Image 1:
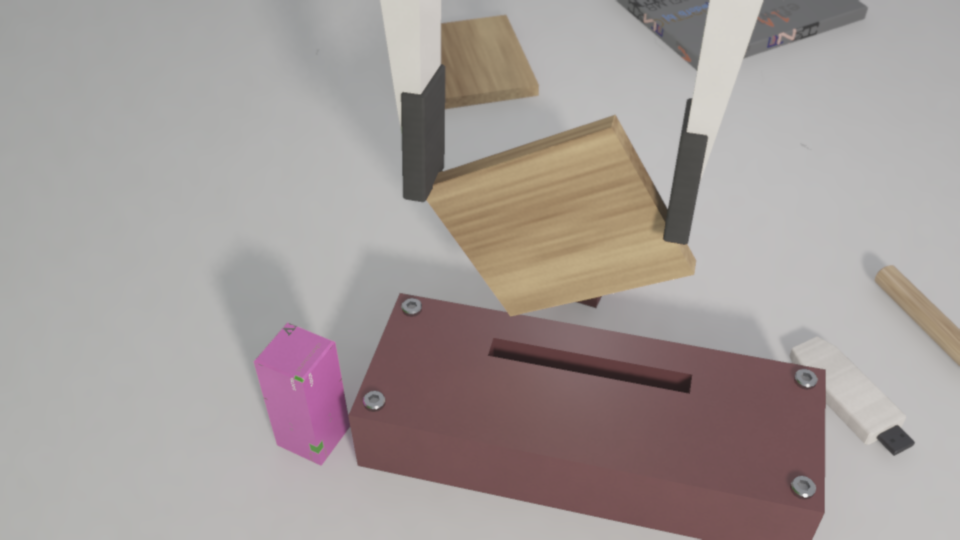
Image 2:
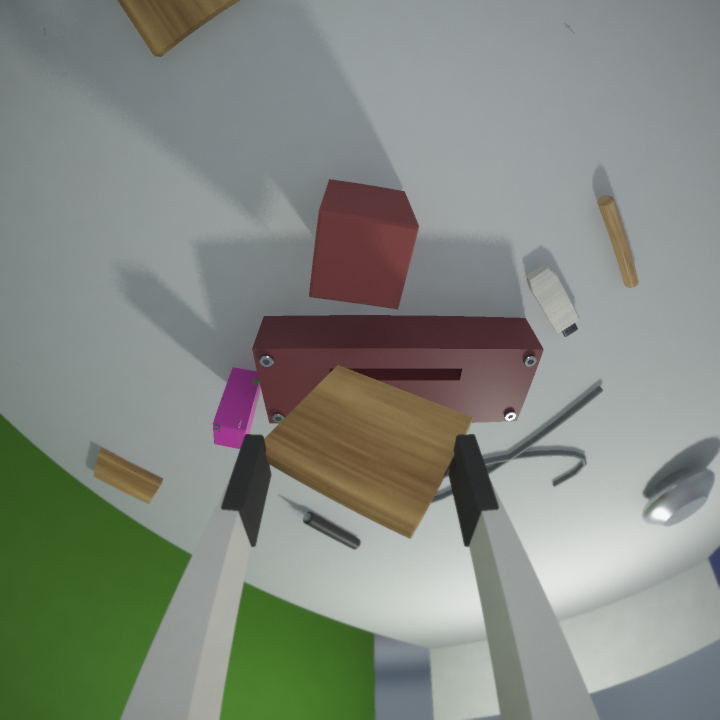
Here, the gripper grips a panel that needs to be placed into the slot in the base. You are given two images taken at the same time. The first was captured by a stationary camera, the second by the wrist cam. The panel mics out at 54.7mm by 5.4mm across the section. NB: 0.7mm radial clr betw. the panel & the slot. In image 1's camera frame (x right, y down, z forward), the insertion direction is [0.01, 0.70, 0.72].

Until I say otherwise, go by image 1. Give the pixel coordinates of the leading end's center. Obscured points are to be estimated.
(599, 290)
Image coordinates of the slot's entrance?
(589, 365)
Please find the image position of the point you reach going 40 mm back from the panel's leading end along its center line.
(528, 179)
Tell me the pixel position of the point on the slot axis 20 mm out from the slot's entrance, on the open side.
(594, 317)
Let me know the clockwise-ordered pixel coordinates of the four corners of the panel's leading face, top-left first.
(515, 303), (696, 260), (694, 275), (510, 316)
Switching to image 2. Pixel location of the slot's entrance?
(396, 374)
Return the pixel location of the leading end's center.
(401, 394)
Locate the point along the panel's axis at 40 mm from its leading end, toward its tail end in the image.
(342, 473)
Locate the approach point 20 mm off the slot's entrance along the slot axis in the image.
(400, 409)
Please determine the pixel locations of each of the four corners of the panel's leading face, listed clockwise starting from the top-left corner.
(338, 364), (473, 416), (469, 427), (338, 375)
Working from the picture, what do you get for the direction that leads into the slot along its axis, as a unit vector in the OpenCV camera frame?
[0.00, -0.64, 0.77]
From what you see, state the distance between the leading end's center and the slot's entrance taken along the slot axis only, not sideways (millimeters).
21 mm
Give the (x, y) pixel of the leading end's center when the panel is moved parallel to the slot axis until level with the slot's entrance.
(397, 358)
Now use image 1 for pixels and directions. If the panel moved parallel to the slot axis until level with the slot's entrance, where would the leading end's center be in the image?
(593, 340)
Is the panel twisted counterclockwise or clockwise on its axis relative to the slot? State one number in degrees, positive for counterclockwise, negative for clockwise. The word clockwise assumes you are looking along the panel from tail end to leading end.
0
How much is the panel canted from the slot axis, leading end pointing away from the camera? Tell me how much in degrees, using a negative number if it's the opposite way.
-4
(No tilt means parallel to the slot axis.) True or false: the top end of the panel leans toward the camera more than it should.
False
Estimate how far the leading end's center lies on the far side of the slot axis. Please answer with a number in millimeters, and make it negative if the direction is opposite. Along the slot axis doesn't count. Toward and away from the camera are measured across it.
+9
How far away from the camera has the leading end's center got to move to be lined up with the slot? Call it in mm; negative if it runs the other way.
-9
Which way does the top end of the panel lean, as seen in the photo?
Left
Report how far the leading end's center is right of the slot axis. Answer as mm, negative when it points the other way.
+1
